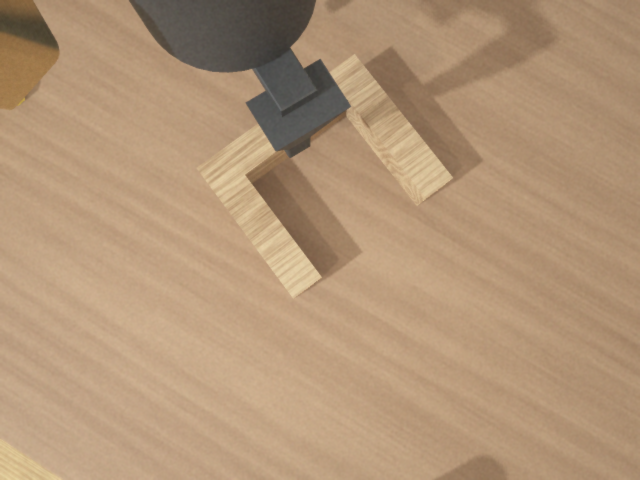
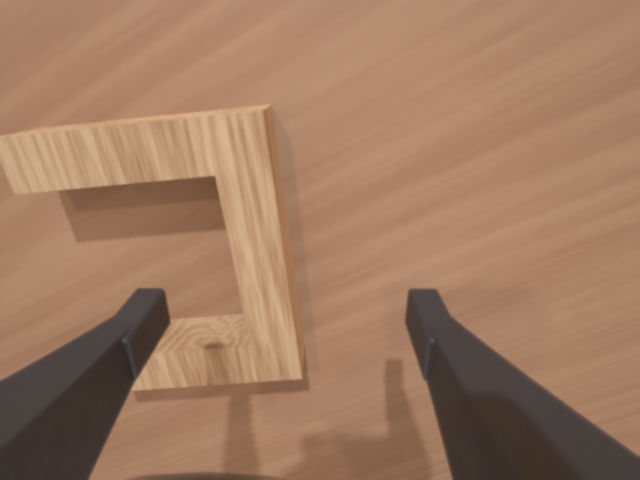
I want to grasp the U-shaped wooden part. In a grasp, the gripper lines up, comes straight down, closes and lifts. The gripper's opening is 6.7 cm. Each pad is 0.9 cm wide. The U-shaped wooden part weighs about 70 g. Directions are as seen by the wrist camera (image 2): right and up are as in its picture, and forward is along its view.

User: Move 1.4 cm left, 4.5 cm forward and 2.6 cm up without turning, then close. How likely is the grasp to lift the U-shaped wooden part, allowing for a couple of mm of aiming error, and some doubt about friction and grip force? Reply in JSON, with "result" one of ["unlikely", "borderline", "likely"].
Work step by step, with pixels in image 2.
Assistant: Open fingertips: (177, 222) and (345, 222)
Their height above the table: 0.9 cm
Way in: clear.
The fingers overlap it by 1.5 cm from their tips.
Width at the pads: 1.9 cm
Once gripped, the pads press on it about 5° from head-on.
Weight: about 70 g
Center of mass: (202, 258), 2.8 cm horizontally from the middle of where it's gripped
The pads can hold that.
Answer: {"result": "likely"}

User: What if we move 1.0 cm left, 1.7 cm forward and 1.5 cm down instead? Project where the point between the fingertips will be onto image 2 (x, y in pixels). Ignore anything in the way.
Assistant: (259, 344)

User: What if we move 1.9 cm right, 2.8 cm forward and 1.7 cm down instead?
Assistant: (348, 340)

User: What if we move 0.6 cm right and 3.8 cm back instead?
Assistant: (300, 341)

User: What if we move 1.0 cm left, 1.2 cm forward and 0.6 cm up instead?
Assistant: (258, 280)

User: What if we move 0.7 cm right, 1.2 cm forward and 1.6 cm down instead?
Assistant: (311, 351)

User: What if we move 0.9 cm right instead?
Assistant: (320, 306)

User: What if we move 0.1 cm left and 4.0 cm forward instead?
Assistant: (293, 289)
